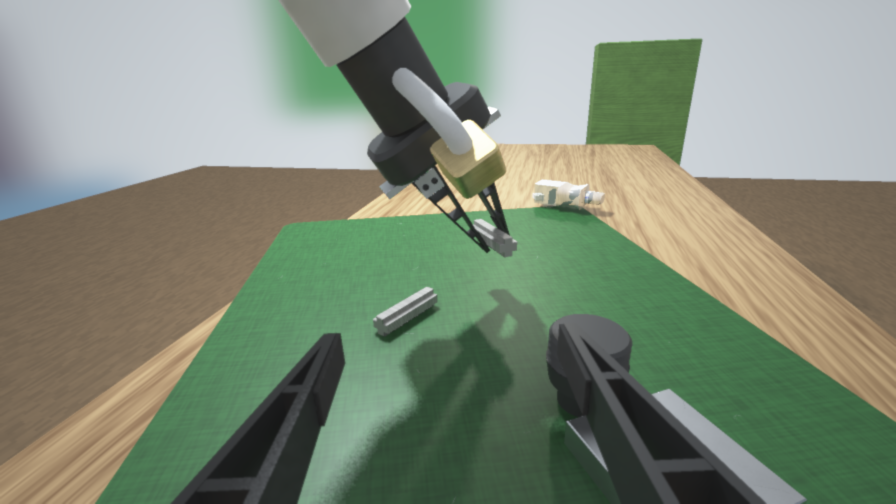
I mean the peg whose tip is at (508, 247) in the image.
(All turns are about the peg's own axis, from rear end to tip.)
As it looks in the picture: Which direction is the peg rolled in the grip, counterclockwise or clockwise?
clockwise
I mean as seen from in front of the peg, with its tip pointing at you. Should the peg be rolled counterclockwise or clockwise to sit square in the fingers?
counterclockwise
